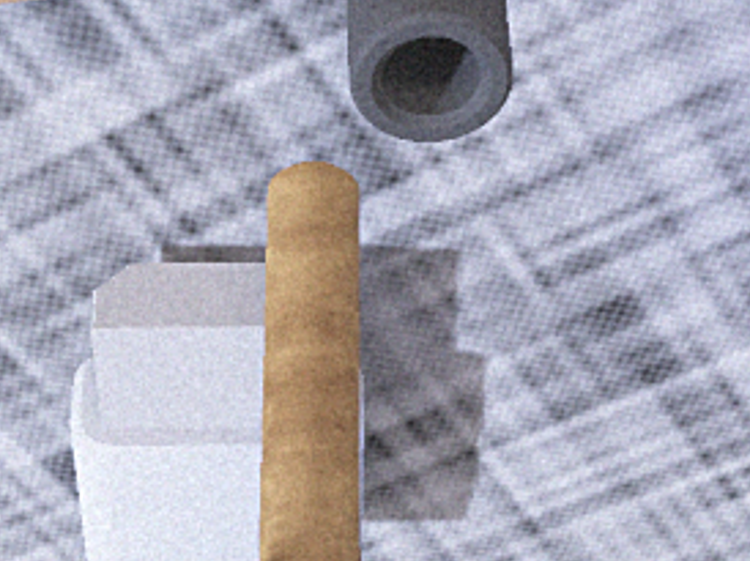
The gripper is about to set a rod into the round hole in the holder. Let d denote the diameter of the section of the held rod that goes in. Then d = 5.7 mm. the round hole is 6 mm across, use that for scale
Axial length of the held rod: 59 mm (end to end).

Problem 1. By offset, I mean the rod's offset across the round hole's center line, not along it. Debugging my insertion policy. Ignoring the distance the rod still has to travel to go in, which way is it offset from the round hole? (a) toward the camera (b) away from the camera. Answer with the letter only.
b
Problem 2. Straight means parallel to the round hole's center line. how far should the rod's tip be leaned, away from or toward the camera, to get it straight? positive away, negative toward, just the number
+9.3°
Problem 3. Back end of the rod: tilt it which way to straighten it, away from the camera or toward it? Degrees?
Toward the camera, 9.3°
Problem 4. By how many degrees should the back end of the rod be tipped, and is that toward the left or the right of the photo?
1.7°, toward the right.
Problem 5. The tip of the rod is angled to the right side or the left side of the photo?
It is angled to the right side.
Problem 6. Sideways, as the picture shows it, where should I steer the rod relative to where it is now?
Further right
